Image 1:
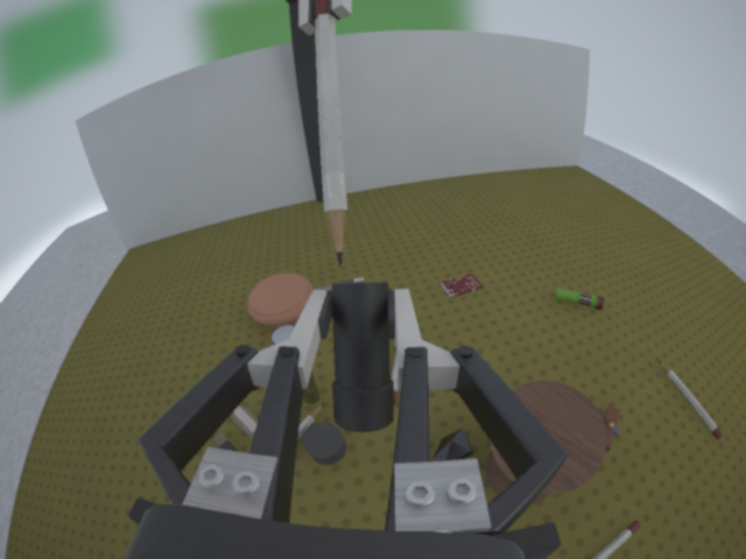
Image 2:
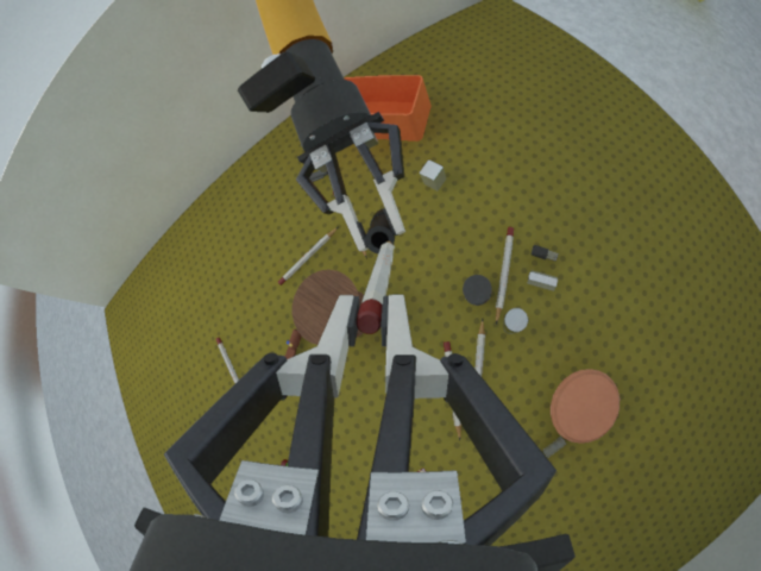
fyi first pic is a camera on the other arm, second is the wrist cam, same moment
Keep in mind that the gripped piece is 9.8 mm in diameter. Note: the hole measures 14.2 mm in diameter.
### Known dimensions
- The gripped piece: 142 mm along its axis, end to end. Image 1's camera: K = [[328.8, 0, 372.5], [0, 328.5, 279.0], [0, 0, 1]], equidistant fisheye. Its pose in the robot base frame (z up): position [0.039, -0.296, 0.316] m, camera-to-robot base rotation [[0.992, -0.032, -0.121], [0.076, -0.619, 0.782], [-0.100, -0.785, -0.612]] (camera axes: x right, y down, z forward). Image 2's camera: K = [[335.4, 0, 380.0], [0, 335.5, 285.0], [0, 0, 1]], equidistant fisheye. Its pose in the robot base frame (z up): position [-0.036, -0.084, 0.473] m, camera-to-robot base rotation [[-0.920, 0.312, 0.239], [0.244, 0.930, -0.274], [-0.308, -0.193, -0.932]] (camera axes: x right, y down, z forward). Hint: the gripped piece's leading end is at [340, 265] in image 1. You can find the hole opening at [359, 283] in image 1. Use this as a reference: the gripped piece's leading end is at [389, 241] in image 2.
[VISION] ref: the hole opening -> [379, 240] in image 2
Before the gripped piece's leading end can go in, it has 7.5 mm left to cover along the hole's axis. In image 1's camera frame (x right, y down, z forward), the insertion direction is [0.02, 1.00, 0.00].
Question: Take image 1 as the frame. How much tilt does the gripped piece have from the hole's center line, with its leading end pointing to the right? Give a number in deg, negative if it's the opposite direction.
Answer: +4

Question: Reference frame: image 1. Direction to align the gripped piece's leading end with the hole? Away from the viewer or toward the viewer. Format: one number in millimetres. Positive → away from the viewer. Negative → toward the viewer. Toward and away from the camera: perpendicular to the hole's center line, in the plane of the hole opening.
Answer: -3.4

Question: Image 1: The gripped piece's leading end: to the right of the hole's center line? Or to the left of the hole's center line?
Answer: Left

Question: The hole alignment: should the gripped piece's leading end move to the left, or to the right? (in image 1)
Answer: Right

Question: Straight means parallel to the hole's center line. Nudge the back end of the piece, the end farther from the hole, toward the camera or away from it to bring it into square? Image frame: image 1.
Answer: Away from it
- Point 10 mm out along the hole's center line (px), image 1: [359, 259]
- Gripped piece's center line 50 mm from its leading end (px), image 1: [331, 152]
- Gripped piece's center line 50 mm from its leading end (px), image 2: [385, 258]
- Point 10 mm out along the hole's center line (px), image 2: [378, 244]
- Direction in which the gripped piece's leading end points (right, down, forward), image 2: [0.08, -0.34, 0.94]
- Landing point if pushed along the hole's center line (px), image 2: [390, 238]
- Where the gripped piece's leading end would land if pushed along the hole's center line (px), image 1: [340, 283]
